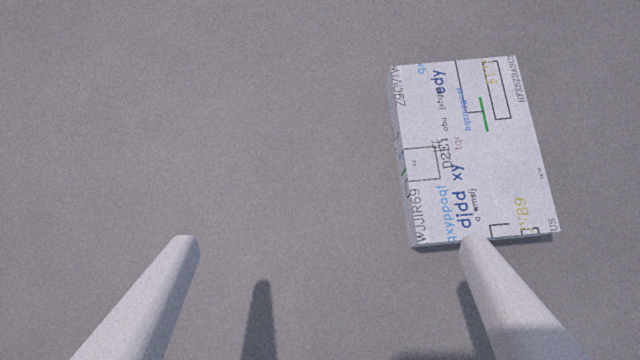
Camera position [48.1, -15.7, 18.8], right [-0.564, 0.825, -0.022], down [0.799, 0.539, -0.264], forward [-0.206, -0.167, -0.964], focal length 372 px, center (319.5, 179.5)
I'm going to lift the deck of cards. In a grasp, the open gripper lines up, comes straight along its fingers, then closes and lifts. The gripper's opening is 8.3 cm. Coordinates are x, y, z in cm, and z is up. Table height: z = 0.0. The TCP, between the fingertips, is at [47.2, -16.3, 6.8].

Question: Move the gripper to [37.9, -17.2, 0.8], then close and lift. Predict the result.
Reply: A finger hits the deck of cards on the way in.
